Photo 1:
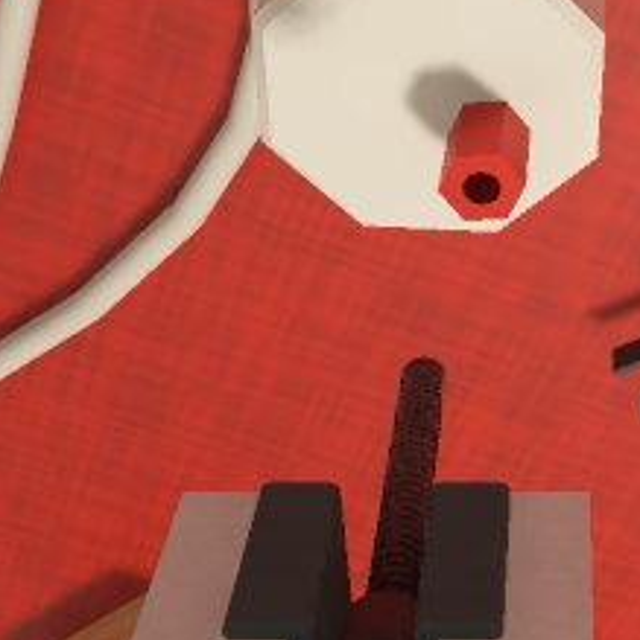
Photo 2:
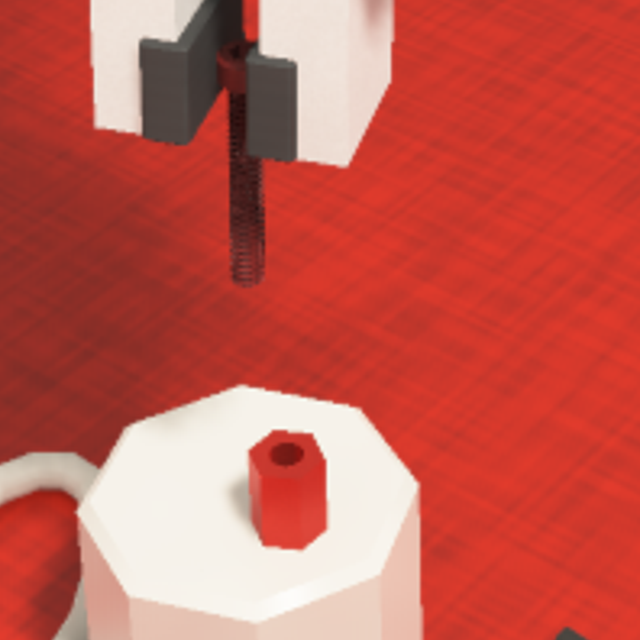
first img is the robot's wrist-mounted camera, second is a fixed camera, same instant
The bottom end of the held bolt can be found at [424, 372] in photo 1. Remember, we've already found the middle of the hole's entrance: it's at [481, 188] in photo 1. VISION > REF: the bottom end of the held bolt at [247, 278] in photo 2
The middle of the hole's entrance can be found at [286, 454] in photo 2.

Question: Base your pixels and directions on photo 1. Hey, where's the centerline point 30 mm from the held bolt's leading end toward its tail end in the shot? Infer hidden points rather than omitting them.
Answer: [393, 592]
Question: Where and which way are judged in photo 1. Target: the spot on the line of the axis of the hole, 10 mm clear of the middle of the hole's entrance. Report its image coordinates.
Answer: [475, 233]
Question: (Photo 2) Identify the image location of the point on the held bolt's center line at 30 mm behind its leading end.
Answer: [245, 98]
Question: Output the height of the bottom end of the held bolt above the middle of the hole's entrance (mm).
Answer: 33 mm
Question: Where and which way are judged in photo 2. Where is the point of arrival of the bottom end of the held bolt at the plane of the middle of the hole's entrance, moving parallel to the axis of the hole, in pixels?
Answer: [258, 458]
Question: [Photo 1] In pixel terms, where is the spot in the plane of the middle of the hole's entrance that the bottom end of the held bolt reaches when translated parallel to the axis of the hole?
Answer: [453, 199]
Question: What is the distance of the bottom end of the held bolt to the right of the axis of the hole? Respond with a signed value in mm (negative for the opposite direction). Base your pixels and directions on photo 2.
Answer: -4
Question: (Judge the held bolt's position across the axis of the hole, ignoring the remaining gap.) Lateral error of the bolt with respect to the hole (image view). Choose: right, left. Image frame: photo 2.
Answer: Left
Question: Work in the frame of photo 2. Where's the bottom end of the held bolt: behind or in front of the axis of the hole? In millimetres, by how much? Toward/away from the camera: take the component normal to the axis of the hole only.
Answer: 0 mm
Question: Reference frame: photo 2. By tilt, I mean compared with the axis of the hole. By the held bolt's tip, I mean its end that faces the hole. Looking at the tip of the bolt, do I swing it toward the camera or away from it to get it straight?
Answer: Away
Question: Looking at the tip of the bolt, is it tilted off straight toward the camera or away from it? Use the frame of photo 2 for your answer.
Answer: Toward
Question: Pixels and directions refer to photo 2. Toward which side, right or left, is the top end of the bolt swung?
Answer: right
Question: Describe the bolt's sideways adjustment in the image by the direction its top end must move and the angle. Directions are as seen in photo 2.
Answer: Left, 2°
